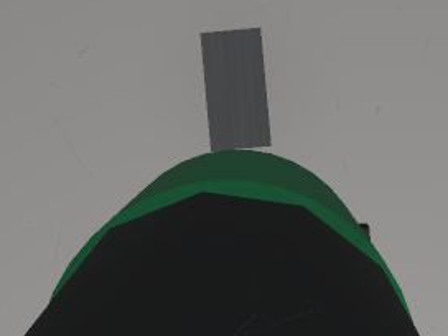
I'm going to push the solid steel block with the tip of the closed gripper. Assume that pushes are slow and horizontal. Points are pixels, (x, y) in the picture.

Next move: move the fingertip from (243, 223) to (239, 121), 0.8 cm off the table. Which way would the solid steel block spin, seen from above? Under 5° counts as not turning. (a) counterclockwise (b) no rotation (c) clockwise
b
